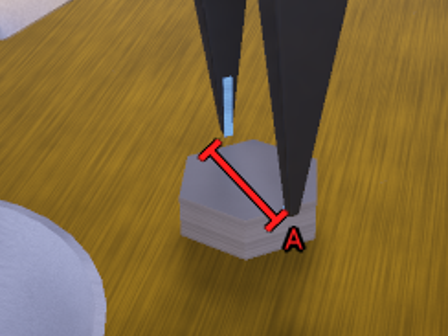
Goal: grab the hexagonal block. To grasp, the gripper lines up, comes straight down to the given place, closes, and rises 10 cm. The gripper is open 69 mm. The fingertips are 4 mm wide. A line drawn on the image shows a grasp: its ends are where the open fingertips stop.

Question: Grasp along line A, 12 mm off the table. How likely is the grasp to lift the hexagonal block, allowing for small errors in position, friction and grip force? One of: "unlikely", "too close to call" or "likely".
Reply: unlikely
